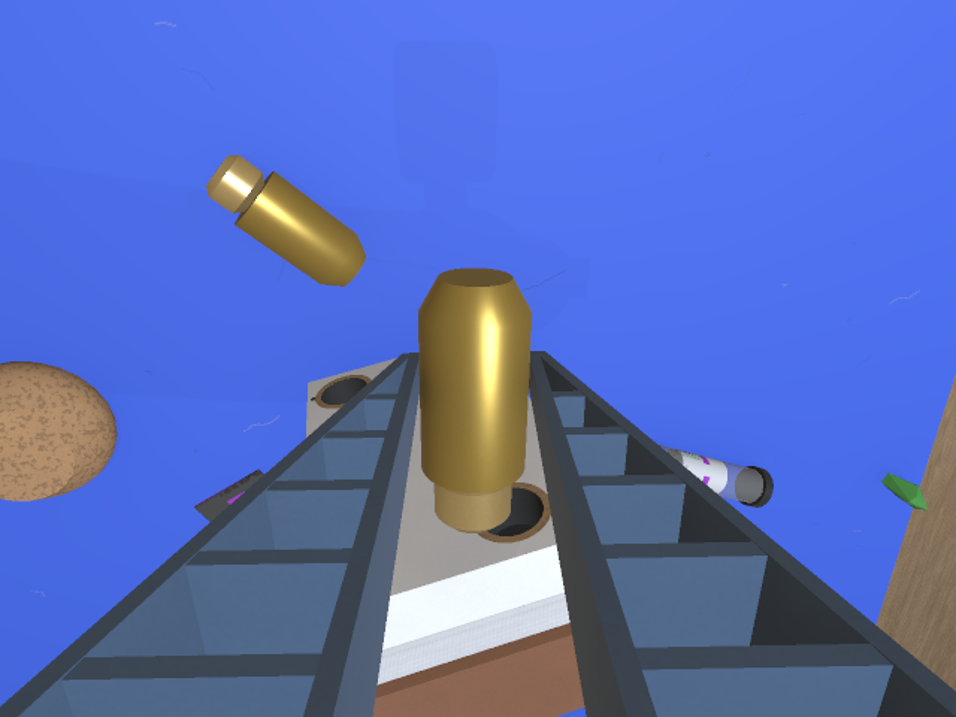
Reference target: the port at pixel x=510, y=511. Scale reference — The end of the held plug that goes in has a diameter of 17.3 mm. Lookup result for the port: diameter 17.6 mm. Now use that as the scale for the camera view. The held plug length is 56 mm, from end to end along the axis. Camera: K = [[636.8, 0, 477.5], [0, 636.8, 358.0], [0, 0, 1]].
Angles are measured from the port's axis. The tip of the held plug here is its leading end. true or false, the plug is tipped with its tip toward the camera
true

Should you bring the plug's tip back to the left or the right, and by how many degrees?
The right, 13°

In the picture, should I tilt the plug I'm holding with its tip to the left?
No

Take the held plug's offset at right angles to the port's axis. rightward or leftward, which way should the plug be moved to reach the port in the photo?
rightward

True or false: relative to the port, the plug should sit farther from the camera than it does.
True

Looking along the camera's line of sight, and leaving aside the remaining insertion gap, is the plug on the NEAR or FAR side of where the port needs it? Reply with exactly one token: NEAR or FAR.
NEAR

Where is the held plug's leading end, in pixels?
(472, 516)

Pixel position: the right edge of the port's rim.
(542, 502)

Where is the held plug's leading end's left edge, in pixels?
(446, 518)

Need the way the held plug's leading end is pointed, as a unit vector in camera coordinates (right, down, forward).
[-0.01, 0.93, 0.37]

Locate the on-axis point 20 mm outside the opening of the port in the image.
(497, 452)

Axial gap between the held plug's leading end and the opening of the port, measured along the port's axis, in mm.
17.0 mm

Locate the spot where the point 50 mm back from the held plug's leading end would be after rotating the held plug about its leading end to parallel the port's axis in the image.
(420, 325)

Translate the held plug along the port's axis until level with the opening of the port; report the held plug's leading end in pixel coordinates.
(486, 567)

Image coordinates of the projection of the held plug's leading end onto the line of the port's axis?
(499, 461)
